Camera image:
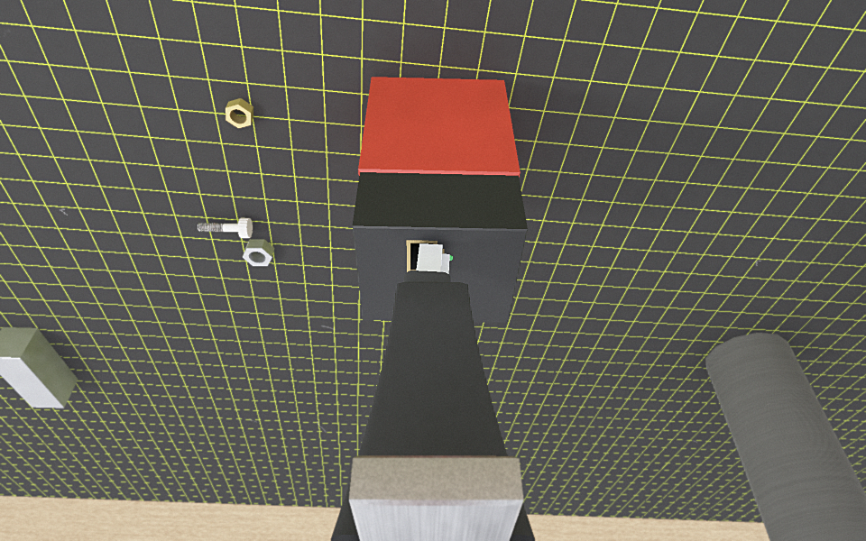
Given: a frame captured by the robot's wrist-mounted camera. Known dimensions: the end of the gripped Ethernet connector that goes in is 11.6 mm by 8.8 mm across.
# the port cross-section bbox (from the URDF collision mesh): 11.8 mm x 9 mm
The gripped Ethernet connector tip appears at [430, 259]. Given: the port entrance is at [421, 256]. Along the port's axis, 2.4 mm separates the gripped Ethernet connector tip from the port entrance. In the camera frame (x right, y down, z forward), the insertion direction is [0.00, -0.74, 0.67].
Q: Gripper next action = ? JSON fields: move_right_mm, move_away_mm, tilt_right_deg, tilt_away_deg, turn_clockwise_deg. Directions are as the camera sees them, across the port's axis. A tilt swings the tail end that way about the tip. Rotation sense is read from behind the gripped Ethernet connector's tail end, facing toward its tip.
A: {"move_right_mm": -2.8, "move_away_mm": 1.5, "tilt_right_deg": 4, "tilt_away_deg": 8, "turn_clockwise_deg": 1}
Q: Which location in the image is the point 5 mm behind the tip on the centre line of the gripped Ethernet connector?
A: [429, 270]
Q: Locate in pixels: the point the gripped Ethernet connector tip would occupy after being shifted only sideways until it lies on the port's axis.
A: [421, 262]
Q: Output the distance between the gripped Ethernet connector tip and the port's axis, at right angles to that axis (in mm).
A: 3.1 mm
